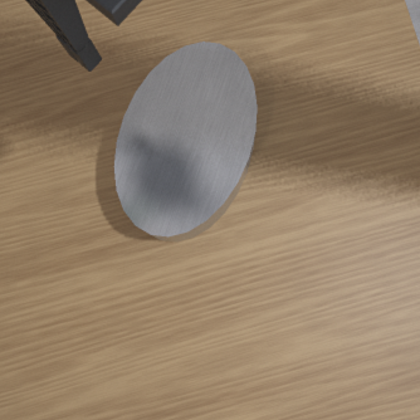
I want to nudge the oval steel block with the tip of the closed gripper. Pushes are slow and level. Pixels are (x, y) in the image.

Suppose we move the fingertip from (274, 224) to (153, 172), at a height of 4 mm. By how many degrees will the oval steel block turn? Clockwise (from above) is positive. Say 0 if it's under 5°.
41
